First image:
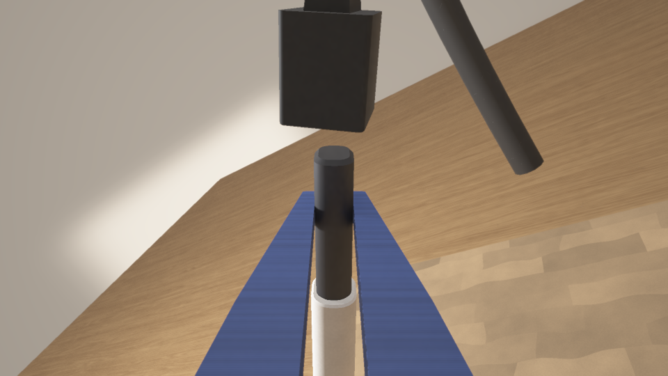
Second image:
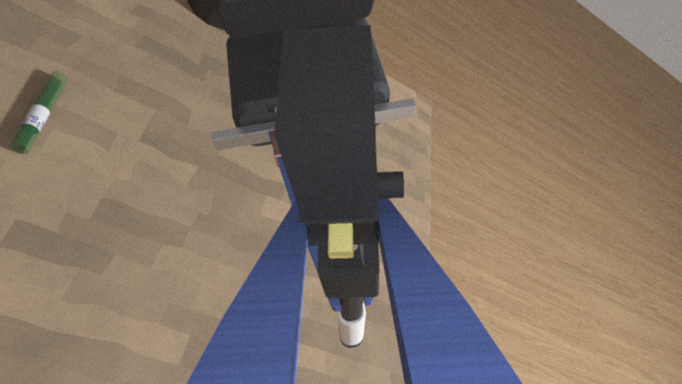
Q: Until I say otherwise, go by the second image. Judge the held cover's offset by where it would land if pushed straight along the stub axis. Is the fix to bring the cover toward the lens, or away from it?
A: Toward the lens, 1.8 mm.
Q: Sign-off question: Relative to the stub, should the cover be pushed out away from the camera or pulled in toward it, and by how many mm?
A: In toward the camera, 1.8 mm
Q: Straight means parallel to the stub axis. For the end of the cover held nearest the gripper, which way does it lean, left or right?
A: left
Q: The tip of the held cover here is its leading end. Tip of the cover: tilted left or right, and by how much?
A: Right by 3°
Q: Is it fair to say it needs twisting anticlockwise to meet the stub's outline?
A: Yes
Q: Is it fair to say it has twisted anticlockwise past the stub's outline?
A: No
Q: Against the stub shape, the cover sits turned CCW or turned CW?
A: CW
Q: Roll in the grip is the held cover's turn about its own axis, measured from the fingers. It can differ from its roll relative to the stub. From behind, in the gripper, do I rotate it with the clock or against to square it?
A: against
